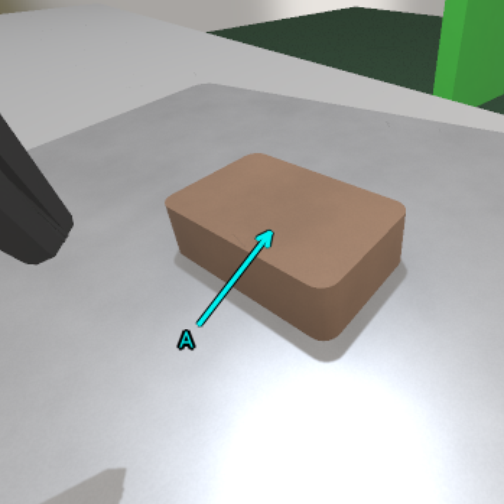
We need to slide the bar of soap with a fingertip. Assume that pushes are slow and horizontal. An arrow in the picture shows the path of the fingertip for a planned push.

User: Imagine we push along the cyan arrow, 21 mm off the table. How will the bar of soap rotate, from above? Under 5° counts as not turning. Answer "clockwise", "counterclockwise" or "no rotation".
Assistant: no rotation
